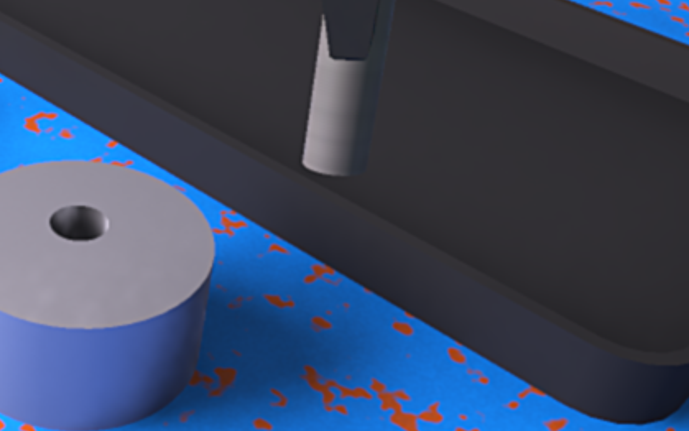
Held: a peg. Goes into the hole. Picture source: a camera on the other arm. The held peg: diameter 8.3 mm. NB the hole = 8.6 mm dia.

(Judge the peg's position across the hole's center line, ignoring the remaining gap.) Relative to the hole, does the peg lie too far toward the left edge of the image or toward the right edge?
It lies too far toward the right edge.

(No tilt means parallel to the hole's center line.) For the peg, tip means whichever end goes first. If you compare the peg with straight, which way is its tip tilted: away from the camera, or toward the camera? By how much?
Toward the camera, 16 degrees

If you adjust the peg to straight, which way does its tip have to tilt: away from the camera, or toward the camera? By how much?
Away from the camera, 16 degrees

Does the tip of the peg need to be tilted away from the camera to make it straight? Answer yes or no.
yes
